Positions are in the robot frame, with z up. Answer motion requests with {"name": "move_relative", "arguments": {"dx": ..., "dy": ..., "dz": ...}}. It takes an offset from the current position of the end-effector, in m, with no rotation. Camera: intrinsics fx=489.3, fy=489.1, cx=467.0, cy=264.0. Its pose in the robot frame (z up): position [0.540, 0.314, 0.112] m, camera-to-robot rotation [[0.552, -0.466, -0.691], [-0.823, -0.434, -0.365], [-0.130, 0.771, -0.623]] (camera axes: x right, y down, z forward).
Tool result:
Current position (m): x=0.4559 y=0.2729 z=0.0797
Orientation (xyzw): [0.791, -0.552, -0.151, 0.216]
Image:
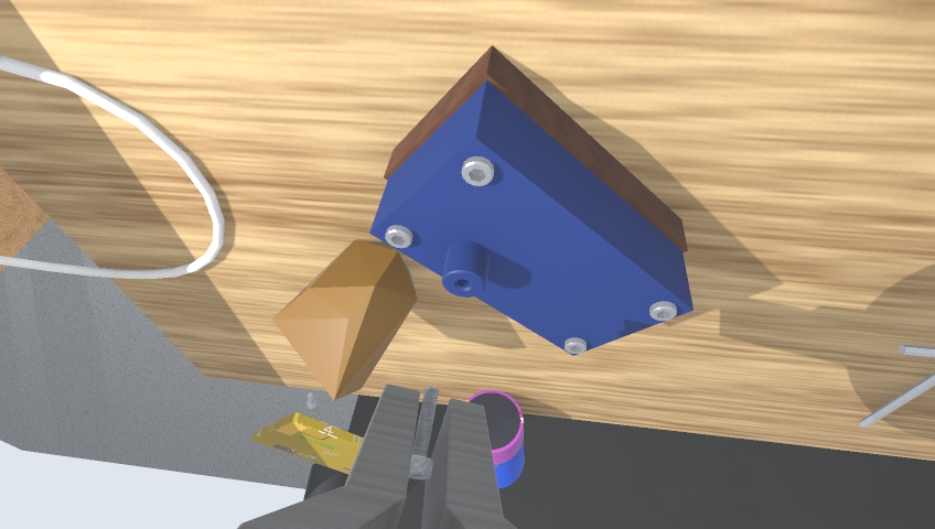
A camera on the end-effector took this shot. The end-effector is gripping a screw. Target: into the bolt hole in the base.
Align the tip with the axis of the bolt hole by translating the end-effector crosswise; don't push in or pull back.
{"name": "move_relative", "arguments": {"dx": 0.0002, "dy": -0.0029, "dz": 0.0000}}
